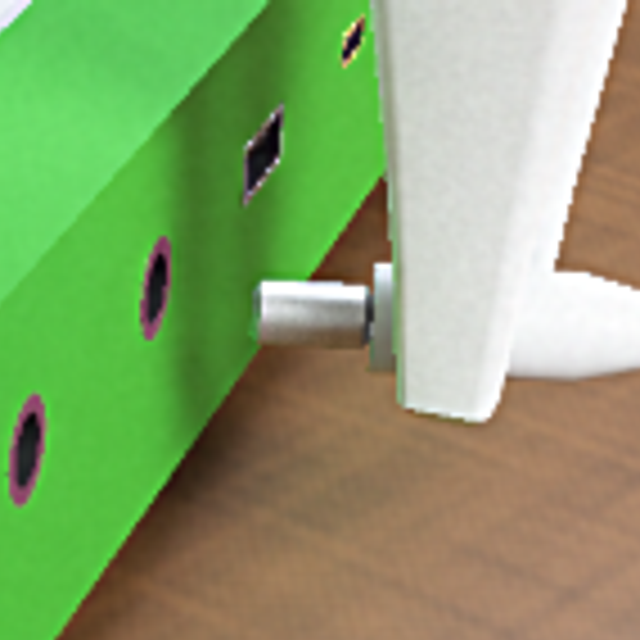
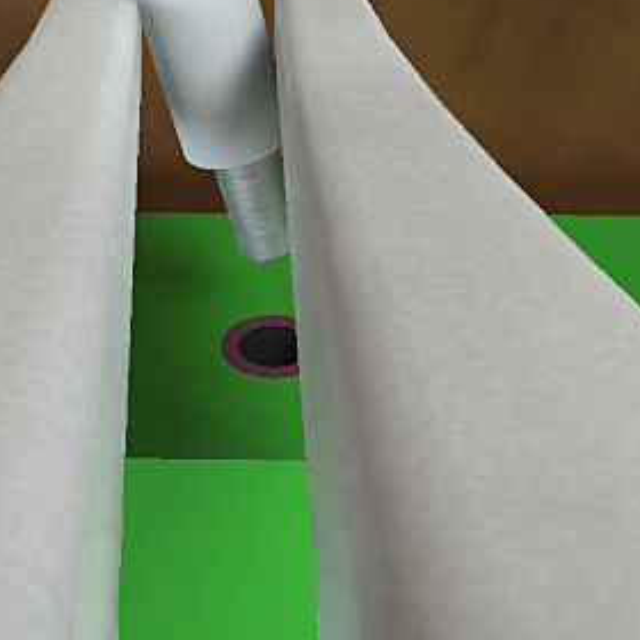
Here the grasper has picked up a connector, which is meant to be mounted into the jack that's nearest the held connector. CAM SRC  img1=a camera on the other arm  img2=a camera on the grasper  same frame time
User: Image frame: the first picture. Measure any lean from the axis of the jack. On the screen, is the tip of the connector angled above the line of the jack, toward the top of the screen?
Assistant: No

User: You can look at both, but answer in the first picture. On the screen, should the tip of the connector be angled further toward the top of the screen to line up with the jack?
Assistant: Yes

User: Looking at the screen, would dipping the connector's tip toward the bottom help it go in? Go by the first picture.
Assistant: No

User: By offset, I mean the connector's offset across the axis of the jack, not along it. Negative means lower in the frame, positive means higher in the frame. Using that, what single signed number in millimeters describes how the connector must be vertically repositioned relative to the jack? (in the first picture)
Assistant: +0.6 mm

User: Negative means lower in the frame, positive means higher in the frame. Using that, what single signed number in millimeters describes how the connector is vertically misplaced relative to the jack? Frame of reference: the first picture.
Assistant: -0.6 mm

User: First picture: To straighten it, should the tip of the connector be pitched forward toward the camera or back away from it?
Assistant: The tip should be pitched back away from the camera.

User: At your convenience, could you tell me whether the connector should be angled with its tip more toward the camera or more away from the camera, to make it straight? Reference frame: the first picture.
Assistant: Away

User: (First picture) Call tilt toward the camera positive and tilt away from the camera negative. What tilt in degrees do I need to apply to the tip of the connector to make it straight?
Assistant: -13°
